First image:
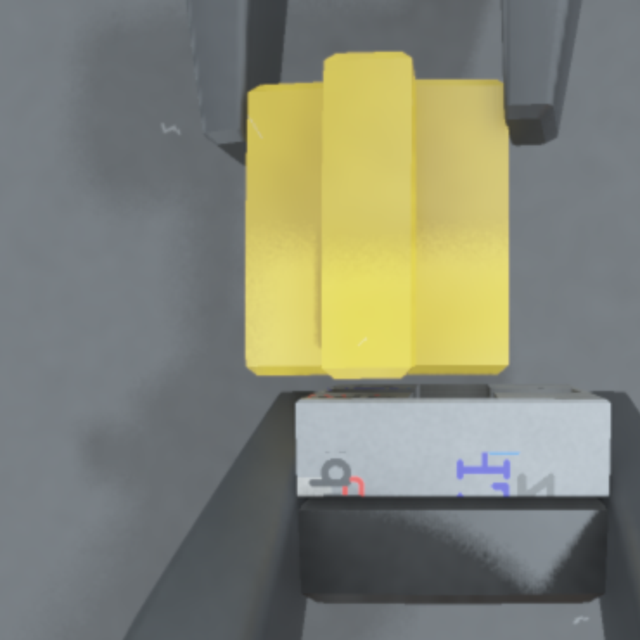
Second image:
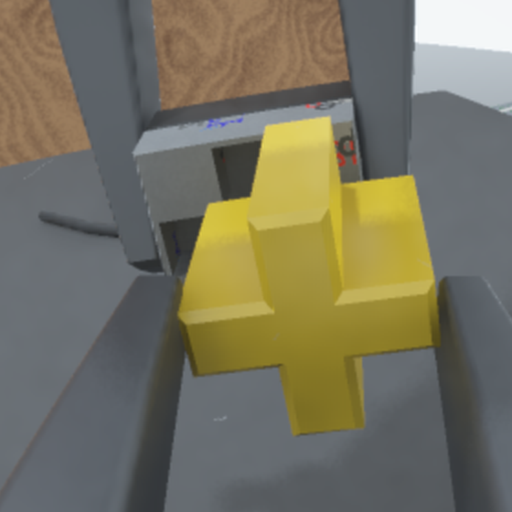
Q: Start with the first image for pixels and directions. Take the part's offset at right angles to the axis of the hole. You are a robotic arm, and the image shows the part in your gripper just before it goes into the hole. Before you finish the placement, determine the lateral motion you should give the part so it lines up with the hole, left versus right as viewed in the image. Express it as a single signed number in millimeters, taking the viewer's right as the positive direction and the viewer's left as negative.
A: +9.5 mm
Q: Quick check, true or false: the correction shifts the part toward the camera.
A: False
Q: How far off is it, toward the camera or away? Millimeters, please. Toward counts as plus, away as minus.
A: +3.1 mm
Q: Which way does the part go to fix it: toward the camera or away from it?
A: Away from the camera, 3.1 mm.
